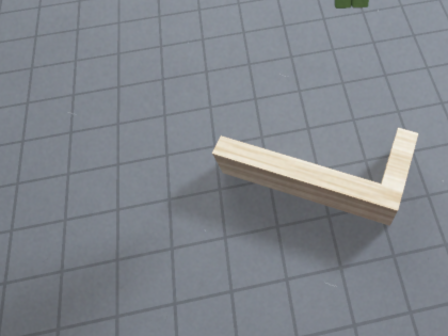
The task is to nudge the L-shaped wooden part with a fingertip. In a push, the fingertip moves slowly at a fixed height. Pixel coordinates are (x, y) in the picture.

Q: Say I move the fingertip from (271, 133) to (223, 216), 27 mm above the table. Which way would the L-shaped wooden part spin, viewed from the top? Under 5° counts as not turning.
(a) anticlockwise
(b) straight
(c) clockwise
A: a

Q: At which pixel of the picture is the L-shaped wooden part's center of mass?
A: (329, 177)

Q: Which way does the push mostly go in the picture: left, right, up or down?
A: down
